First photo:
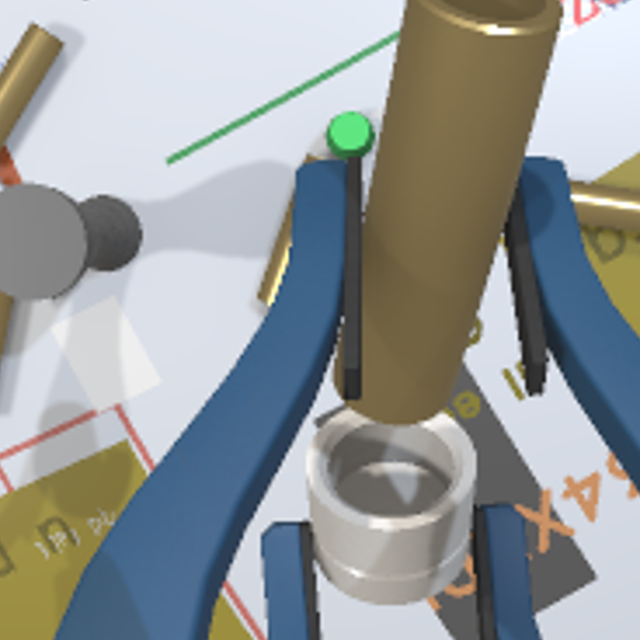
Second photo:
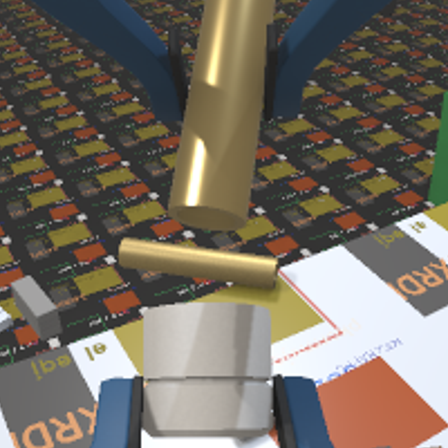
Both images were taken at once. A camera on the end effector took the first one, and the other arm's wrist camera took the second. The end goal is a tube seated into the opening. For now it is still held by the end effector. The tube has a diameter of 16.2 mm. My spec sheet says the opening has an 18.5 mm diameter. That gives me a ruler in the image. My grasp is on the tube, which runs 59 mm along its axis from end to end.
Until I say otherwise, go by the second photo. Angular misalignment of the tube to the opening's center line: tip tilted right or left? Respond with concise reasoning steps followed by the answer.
Tip at (206, 218)
50 mm back along its center line: (238, 13)
If it were straight, that would be at (202, 12)
The difference has a component of 36.0 px right
At about 4.32 px/mm, that's 36.0 / 4.32 = 8.3 mm
Its rear end leans asin(8.3 / 50) = 10° that way, so its tip points left
Answer: left
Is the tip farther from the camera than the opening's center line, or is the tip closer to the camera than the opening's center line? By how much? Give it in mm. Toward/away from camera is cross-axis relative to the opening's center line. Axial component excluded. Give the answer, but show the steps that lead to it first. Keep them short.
The second photo: tip at (206, 218), opening at (206, 313)
The first photo: tip at (392, 379), opening at (391, 461)
Let g be the gap along the axis, d the offset away from the second photo's camera, and s the offset to the right in the second photo
s ≈ 0.2 mm
In the second photo it looks 19.0 mm out along the axis: 0.99 g - 0.16 d = 19.0
In the first photo it looks 11.2 mm out along the axis: 0.6 g + 0.8 d + 0.05 s = 11.2
Solving: g = 19.1 mm, d = -0.4 mm
Answer: 0.4 mm closer
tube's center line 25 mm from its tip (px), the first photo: (428, 241)
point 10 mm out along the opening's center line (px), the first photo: (391, 419)
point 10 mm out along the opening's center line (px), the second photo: (206, 263)
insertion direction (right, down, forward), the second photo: [0.00, 0.95, -0.31]
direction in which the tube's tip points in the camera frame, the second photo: [-0.17, 0.94, -0.29]
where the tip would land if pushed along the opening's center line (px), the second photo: (207, 313)
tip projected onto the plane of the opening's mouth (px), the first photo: (392, 464)
